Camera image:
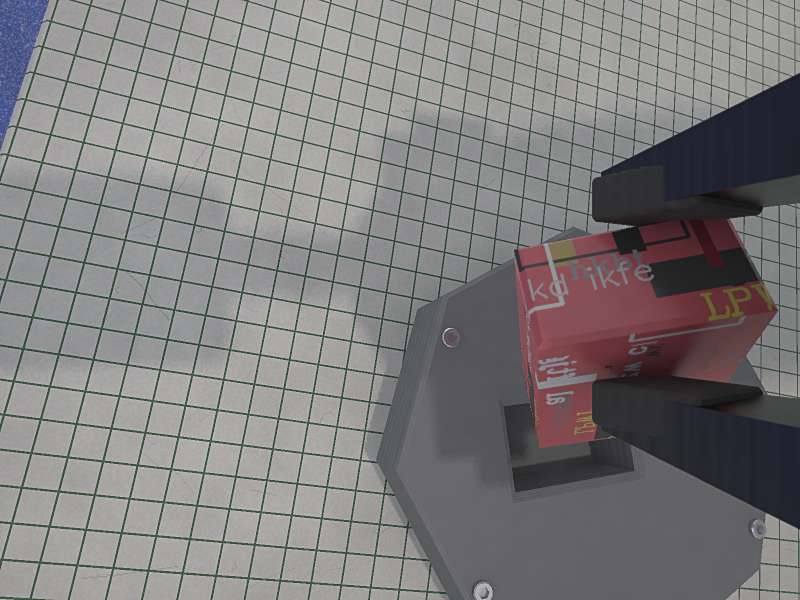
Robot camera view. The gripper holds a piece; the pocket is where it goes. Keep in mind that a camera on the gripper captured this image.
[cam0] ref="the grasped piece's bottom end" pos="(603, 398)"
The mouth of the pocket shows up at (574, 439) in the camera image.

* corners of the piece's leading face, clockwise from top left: (527, 376), (662, 355), (688, 424), (542, 444)
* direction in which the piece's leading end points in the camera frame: [0.22, 0.52, 0.83]
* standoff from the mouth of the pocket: 21.1 mm
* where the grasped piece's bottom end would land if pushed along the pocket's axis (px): (556, 398)
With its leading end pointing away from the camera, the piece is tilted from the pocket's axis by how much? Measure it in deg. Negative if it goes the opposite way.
30
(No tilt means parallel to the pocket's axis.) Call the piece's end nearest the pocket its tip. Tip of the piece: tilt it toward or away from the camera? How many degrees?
Toward, 30°
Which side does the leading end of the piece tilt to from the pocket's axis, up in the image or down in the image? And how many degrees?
19 degrees down
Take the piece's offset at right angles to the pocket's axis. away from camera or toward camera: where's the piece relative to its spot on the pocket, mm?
toward camera, 5.7 mm
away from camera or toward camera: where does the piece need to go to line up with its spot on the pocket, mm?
away from camera, 5.7 mm
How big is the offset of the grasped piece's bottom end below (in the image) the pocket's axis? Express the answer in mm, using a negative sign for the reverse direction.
-10.7
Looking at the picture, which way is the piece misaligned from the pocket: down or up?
Up
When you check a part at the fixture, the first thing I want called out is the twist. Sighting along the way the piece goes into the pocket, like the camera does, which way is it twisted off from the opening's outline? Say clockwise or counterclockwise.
clockwise
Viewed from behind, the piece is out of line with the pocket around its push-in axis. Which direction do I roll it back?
Counterclockwise
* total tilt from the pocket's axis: 35 degrees
